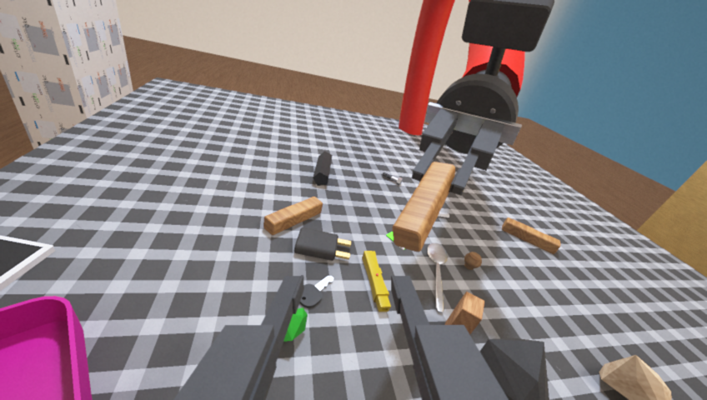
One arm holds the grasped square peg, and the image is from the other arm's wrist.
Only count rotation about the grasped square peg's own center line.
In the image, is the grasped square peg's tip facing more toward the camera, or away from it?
toward
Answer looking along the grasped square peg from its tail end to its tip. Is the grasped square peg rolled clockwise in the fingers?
yes
